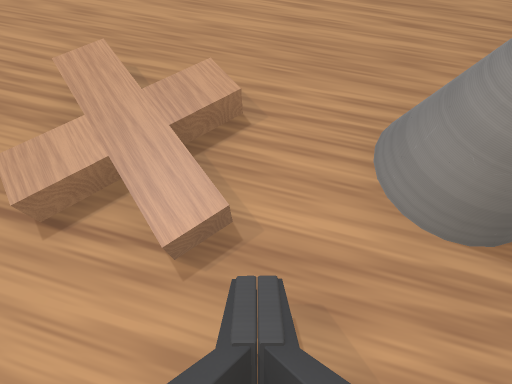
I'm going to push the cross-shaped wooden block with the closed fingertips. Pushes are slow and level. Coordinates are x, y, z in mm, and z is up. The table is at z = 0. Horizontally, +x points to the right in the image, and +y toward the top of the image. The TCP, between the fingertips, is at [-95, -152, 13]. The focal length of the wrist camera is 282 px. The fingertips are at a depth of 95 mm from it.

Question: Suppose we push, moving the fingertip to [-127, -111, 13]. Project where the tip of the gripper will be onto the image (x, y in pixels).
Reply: [178, 193]

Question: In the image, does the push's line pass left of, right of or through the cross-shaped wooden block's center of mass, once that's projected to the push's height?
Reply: Through it

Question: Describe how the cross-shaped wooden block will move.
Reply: It slides along with almost no turn.
